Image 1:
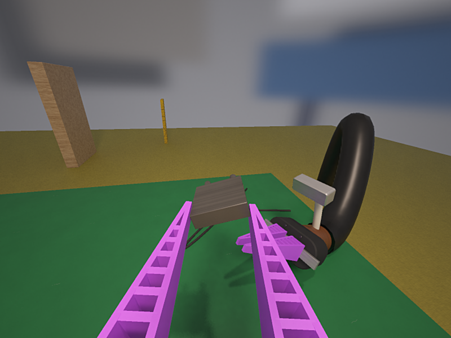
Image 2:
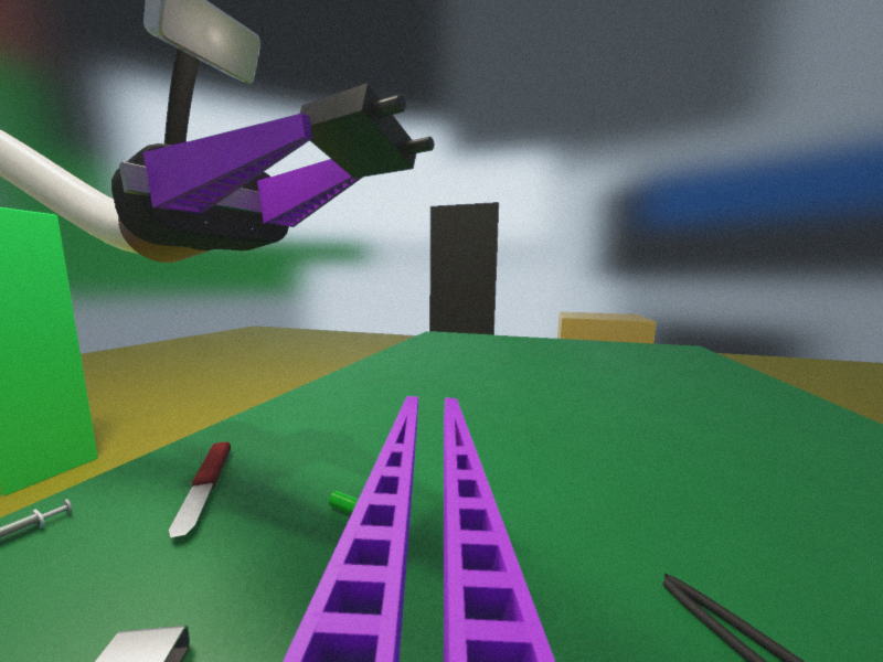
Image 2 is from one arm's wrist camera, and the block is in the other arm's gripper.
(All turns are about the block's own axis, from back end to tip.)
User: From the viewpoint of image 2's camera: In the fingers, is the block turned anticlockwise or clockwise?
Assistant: Clockwise
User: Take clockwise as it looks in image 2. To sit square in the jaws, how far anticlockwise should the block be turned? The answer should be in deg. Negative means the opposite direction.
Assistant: 18
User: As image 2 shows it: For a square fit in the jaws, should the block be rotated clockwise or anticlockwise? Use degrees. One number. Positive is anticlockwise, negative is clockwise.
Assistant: 18
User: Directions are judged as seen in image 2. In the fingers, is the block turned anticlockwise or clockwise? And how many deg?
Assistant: 18° clockwise
